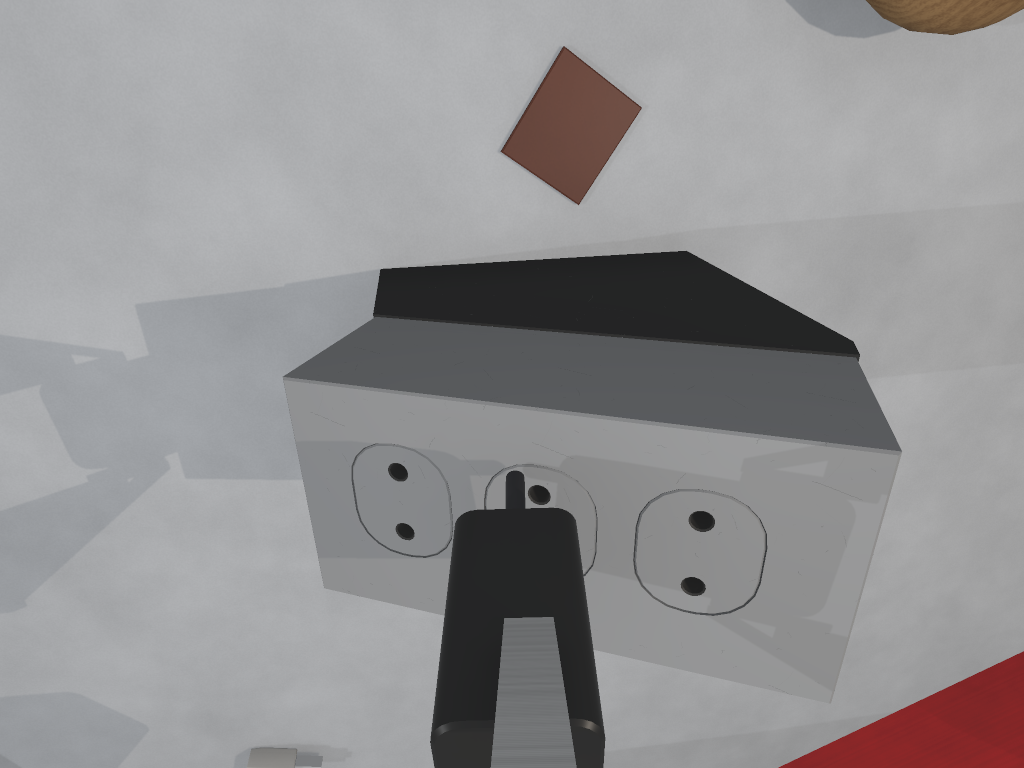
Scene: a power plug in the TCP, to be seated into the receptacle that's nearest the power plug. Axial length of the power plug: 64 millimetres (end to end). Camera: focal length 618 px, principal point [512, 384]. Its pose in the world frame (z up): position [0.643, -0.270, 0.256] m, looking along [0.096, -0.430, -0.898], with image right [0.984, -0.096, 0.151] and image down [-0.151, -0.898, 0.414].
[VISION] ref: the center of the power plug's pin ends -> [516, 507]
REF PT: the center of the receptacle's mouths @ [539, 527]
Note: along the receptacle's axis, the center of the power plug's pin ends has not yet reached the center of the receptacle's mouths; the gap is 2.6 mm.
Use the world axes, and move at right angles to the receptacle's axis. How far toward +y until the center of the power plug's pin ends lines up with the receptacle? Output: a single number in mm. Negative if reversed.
-6.9
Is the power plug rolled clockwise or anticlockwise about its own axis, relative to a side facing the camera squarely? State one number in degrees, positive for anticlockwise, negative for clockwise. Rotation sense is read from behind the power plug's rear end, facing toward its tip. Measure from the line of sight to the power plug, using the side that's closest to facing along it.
1
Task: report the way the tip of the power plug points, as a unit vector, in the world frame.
[0.16, 0.07, -0.99]
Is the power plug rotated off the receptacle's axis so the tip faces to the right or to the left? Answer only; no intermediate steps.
left
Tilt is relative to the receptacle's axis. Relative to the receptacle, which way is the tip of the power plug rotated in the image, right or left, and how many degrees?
Left, 18 degrees
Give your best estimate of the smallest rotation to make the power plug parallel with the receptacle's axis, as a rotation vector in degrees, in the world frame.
[-5, -17, -2]
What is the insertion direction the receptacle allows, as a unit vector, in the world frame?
[0.44, -0.03, -0.90]
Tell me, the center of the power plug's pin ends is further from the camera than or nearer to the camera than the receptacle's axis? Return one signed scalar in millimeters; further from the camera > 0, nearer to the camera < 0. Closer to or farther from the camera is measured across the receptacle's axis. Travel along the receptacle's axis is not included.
-4.4
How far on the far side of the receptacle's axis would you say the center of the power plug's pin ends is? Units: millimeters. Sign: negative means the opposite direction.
-4.4
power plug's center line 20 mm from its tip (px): [517, 570]
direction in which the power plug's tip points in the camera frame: [0.00, -0.49, 0.87]
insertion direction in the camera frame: [0.30, -0.41, 0.86]
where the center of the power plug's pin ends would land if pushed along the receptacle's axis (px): [519, 501]
